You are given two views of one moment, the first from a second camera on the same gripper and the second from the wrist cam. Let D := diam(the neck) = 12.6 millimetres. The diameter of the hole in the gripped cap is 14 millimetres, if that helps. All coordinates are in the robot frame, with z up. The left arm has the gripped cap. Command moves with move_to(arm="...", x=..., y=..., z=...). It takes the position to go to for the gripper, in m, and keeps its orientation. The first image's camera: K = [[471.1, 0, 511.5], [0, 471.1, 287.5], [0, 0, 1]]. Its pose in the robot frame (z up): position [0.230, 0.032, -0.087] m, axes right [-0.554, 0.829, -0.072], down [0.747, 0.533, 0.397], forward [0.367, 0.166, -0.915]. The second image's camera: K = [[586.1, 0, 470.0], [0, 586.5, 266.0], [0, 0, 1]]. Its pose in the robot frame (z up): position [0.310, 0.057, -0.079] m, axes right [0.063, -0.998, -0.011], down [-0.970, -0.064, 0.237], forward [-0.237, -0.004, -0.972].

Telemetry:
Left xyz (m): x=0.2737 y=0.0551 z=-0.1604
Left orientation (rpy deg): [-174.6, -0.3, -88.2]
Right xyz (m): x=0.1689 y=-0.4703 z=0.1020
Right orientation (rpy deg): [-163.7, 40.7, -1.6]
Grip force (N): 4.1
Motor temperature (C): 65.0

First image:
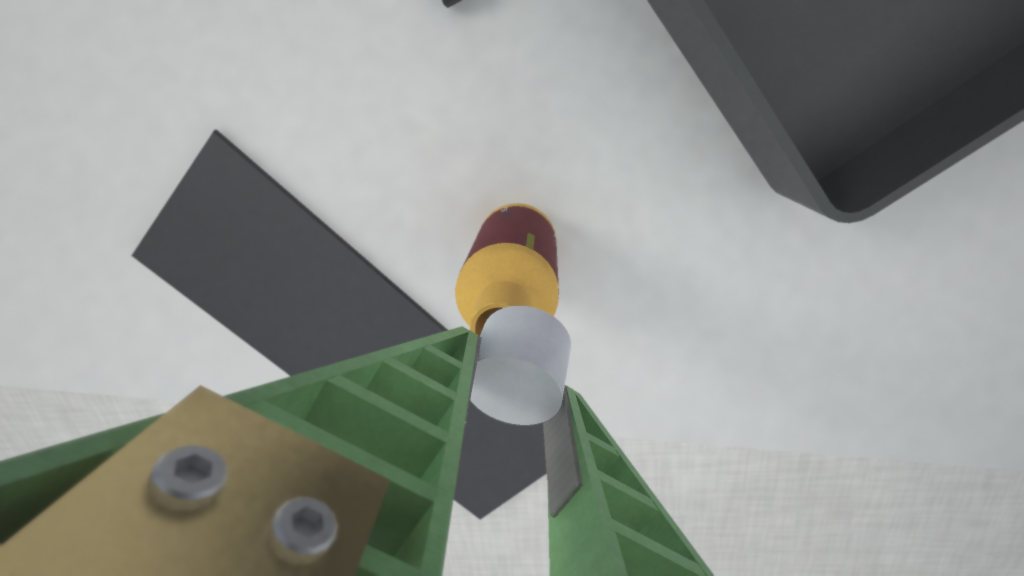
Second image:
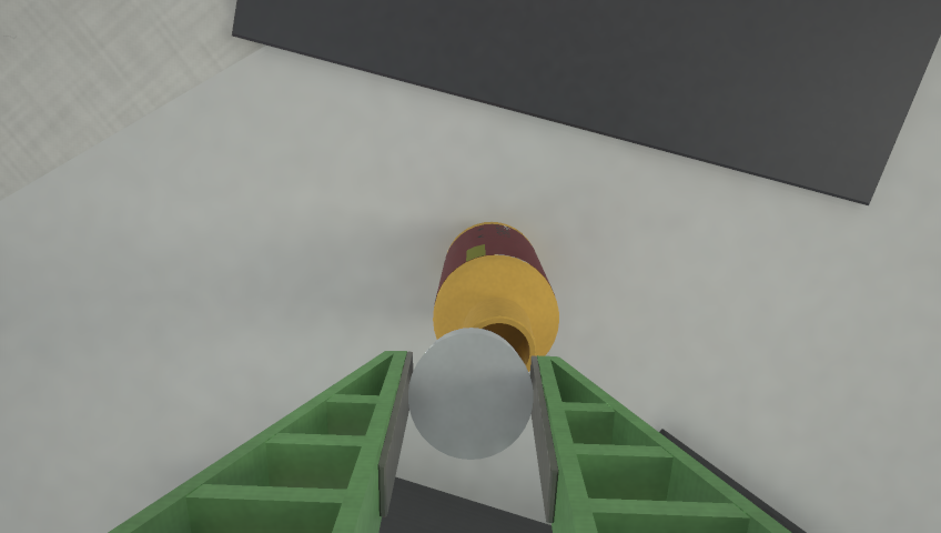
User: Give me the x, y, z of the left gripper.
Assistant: x=0.2737 y=0.0551 z=-0.1604
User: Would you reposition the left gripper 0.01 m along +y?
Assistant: move_to(arm="left", x=0.2737, y=0.0651, z=-0.1604)
